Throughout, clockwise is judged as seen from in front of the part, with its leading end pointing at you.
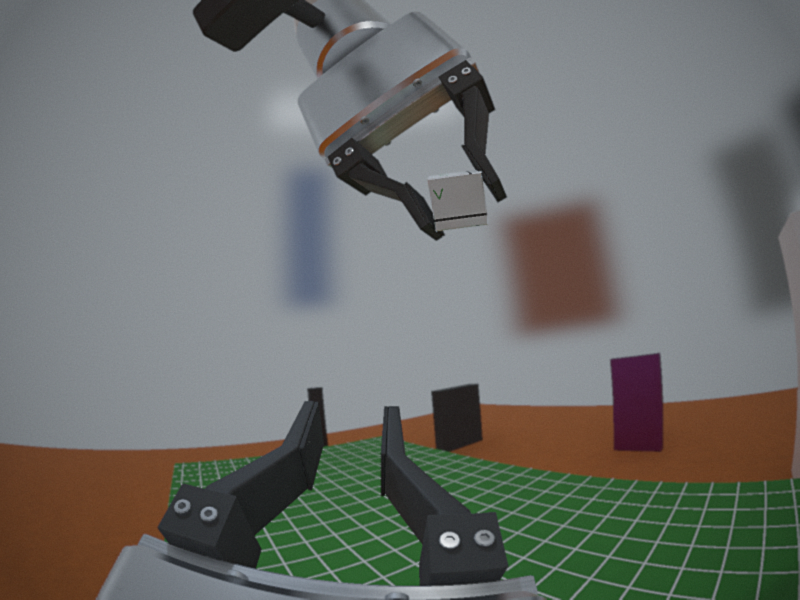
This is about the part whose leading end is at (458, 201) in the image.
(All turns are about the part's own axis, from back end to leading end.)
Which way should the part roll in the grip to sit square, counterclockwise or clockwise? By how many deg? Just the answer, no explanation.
Counterclockwise, 25°

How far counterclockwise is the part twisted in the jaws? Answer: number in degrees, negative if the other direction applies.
-25
